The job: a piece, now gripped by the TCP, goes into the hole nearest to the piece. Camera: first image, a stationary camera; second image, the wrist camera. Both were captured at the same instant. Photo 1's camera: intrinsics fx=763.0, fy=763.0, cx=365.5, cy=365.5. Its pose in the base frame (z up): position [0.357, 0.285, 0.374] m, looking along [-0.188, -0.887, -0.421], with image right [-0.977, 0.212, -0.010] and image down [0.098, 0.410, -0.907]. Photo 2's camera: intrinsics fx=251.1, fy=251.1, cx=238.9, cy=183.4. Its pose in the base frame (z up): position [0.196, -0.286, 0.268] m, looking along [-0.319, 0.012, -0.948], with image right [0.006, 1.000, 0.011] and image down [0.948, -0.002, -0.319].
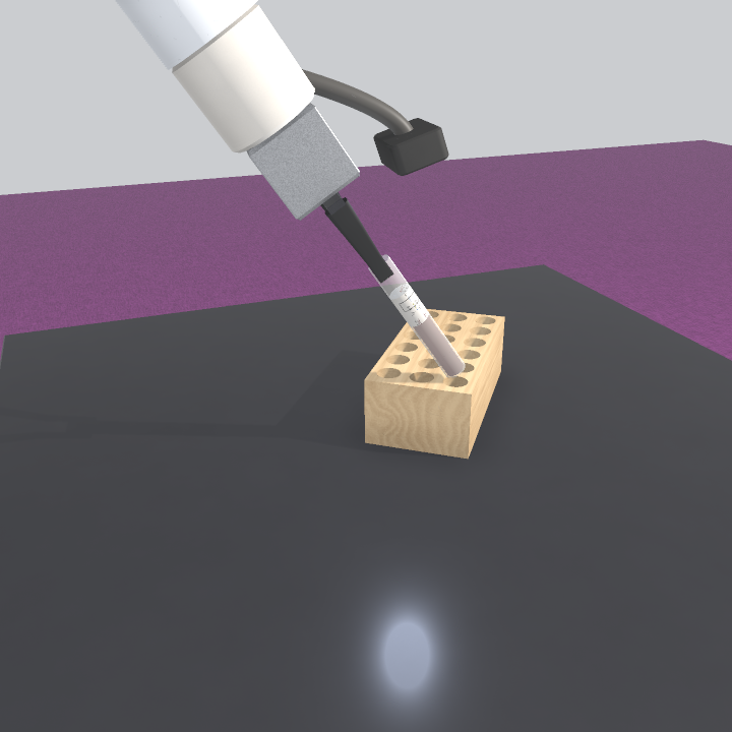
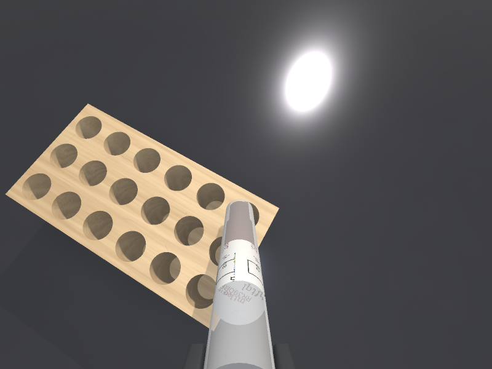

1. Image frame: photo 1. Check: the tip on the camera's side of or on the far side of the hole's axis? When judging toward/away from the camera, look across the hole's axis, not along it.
Far side

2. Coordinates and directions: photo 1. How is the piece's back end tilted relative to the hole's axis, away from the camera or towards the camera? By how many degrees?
Towards, 12°

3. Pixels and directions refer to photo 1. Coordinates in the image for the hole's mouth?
(455, 381)

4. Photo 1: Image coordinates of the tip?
(456, 370)

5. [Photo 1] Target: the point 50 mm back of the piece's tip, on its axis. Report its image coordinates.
(426, 328)

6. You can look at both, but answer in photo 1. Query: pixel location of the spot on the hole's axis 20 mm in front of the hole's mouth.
(456, 360)

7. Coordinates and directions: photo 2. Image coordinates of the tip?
(239, 210)

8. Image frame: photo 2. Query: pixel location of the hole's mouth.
(244, 215)

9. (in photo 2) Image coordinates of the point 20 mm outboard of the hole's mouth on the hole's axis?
(245, 209)

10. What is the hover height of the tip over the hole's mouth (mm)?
8.3 mm

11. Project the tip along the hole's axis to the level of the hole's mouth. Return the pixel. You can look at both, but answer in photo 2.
(239, 213)

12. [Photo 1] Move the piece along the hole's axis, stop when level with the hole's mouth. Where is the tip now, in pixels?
(455, 379)

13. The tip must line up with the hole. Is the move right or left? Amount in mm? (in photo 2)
Right, 4.1 mm

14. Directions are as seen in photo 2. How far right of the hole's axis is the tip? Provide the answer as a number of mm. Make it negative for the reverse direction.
-4.1

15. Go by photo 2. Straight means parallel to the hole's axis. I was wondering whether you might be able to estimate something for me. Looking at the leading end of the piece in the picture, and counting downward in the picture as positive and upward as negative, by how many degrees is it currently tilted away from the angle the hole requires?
-34°
